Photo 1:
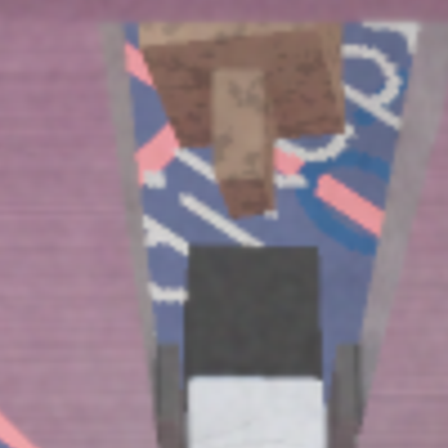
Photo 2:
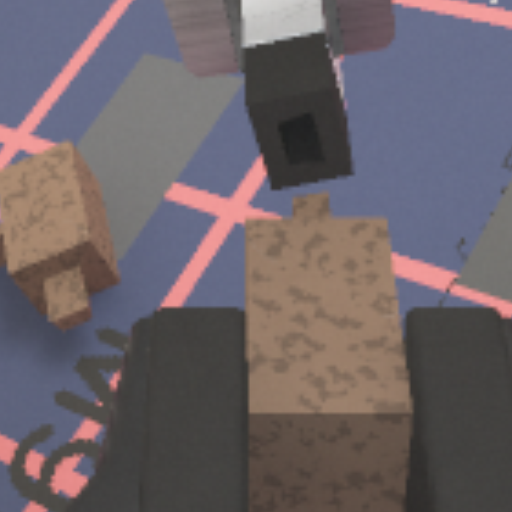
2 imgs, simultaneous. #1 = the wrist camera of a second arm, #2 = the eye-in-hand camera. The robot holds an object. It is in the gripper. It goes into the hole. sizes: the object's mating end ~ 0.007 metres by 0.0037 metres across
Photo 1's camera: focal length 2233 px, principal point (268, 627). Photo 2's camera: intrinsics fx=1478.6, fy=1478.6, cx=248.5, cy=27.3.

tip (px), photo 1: (245, 197)
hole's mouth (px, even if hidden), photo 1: (248, 290)
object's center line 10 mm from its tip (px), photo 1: (245, 83)
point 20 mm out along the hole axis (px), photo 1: (244, 64)
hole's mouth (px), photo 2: (300, 140)
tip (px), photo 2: (309, 216)
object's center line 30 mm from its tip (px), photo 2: (324, 437)
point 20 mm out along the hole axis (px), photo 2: (311, 272)
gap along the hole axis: 10 mm
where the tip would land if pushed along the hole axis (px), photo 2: (304, 156)
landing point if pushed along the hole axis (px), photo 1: (247, 306)

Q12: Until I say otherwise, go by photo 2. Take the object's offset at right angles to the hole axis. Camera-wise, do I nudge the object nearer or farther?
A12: nearer

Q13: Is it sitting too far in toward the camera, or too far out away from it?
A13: Too far out away from it

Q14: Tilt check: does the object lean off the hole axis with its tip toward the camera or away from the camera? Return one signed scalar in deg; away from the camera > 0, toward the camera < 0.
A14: 3

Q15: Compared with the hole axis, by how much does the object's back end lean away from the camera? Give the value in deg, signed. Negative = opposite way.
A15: -3

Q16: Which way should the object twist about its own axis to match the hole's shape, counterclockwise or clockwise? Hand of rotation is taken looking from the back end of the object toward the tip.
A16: counterclockwise

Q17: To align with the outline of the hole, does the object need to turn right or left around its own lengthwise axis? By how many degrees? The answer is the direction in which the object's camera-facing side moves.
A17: left, 14 deg

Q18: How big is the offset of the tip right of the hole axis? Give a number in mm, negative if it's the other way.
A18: 0
